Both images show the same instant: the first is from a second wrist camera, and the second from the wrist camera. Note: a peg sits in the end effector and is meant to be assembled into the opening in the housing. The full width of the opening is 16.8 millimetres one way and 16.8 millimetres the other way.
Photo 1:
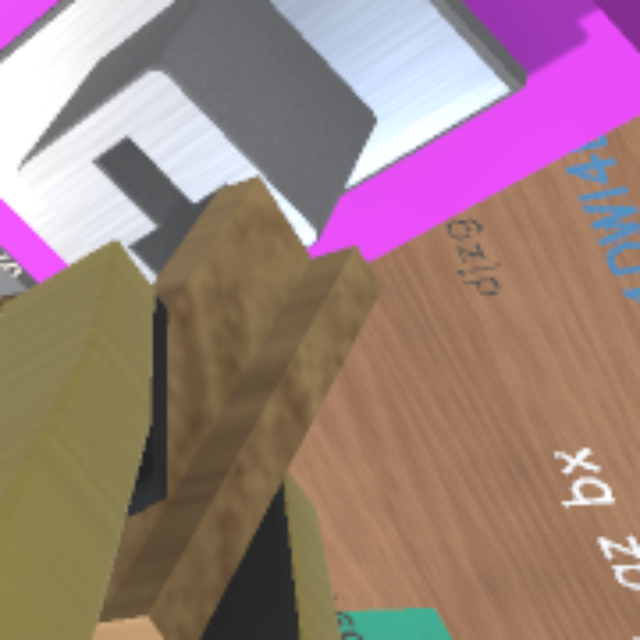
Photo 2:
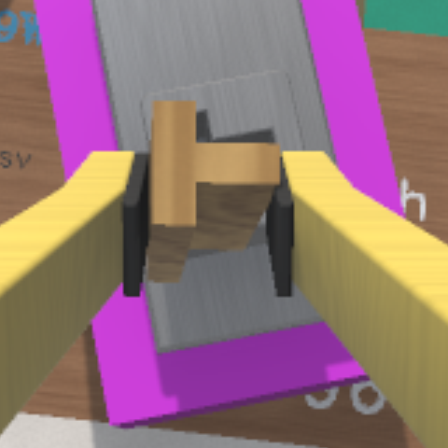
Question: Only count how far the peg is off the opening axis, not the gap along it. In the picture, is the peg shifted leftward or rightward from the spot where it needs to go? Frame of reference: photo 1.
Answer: It's shifted rightward.
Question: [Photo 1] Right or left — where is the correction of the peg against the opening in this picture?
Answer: Left
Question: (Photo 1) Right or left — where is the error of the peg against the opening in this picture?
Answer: Right
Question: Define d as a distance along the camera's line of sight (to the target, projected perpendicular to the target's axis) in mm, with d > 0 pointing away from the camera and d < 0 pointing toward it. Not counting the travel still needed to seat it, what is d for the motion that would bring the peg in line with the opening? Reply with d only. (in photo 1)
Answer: 9.9
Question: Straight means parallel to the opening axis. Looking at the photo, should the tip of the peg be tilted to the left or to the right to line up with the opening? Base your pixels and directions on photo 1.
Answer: To the left.
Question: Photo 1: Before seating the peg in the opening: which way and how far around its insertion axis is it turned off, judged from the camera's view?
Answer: clockwise 11°
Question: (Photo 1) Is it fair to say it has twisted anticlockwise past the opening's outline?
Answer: No
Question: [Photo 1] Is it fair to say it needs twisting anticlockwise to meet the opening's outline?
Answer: Yes
